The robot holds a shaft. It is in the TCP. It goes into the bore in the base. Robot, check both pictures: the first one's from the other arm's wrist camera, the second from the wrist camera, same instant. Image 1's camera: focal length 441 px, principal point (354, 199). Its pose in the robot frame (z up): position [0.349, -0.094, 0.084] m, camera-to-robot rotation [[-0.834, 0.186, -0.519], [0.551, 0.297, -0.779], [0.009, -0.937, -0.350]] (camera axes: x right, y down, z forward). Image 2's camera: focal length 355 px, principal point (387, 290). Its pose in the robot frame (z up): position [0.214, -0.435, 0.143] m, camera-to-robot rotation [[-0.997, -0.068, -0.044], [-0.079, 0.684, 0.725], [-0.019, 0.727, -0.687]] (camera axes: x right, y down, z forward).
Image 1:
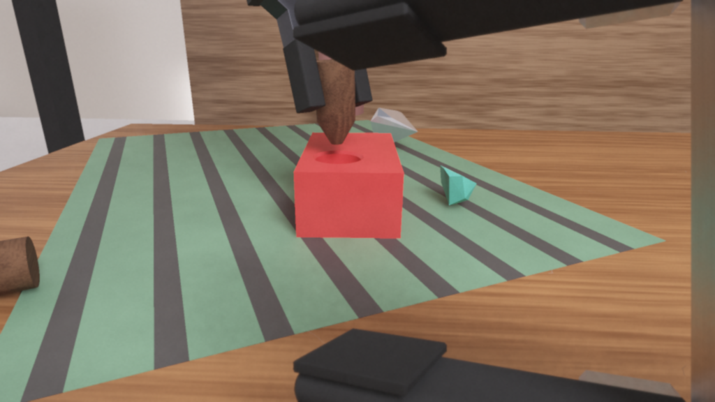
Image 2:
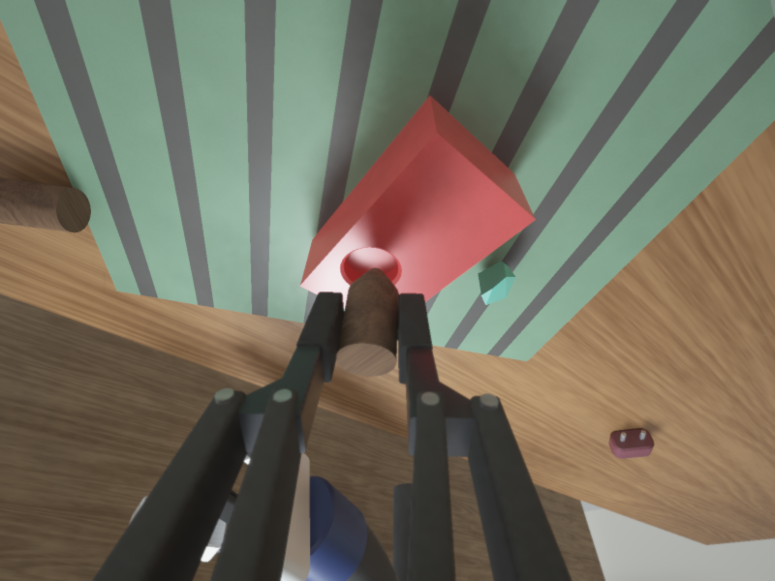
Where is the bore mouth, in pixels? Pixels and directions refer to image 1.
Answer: (338, 156)

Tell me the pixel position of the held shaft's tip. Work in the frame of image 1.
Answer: (336, 143)

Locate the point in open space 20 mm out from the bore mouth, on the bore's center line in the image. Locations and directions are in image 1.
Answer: (337, 123)

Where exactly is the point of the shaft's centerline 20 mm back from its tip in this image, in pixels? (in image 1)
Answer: (335, 110)

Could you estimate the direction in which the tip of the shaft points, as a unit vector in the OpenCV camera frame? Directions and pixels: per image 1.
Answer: [0.02, 0.93, 0.37]

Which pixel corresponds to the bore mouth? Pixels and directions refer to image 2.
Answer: (370, 271)

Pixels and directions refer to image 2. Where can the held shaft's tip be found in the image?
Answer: (375, 273)

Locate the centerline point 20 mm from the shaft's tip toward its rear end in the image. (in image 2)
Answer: (372, 305)

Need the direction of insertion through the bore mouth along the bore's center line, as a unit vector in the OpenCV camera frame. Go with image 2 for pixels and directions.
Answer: [0.02, -0.73, 0.69]

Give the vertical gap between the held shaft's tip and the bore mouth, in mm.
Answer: 7

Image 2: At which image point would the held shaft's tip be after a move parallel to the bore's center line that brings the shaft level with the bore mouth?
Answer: (376, 263)

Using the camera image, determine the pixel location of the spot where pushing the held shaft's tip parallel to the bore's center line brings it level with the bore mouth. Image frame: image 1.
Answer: (336, 154)

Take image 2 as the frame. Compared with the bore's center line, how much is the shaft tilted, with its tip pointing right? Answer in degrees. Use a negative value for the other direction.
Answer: +2

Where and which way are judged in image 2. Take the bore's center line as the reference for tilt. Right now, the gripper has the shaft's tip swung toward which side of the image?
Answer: Right

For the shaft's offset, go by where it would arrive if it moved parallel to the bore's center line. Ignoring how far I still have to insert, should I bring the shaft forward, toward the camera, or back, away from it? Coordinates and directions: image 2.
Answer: I should bring it back.

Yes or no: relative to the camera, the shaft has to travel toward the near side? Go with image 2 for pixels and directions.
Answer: No

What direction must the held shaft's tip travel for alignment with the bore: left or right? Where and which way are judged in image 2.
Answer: left

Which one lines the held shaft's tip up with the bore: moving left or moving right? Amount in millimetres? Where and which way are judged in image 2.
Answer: 2 mm left

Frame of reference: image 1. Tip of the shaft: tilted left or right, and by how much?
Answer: Right by 2°

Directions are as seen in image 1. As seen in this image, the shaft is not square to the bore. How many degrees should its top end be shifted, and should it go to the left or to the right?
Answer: 2 degrees, to the right

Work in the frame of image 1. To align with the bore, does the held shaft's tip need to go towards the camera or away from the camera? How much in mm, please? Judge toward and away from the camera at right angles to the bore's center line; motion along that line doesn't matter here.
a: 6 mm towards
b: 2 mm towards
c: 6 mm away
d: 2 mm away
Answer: a

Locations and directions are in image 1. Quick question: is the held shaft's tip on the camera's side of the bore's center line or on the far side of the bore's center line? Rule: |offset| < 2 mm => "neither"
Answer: far side
